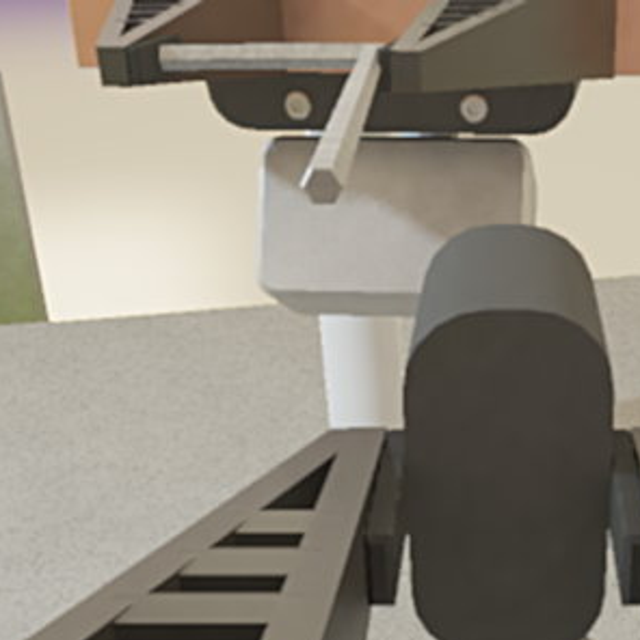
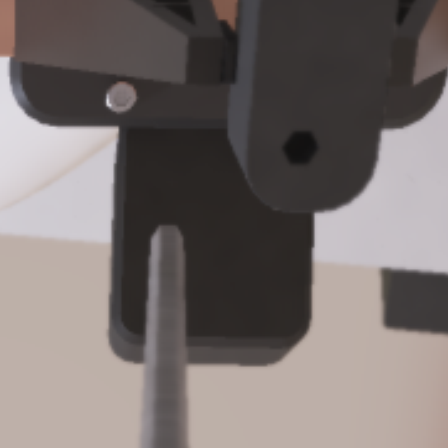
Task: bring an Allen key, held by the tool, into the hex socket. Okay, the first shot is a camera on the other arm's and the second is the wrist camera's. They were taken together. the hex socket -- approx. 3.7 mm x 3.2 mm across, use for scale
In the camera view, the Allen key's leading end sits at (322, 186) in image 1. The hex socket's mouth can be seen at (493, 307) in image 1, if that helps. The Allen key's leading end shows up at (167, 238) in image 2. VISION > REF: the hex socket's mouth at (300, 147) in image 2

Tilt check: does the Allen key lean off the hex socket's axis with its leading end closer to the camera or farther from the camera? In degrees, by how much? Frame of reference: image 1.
closer, 1 deg

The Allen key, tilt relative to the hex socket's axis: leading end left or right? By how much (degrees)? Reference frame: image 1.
right, 3 deg

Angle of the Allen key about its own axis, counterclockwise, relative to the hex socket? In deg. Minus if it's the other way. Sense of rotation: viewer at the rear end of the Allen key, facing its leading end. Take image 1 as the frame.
0

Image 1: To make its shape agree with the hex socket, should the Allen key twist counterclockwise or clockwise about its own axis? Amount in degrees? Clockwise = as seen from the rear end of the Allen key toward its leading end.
0 deg

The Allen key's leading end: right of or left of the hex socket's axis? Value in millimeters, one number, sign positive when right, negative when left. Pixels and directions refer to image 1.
-15.0

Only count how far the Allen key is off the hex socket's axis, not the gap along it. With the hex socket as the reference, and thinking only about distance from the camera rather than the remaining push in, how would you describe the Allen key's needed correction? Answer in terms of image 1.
Further from the camera

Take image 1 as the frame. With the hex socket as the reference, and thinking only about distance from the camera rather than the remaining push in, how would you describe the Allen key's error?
Closer to the camera than the target
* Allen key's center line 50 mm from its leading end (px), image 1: (359, 88)
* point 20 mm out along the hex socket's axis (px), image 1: (495, 240)
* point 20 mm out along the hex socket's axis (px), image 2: (331, 192)
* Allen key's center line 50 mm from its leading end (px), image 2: (164, 412)
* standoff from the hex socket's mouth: 1.4 mm
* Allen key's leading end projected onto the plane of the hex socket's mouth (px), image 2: (166, 235)
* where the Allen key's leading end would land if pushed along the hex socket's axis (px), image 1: (319, 190)
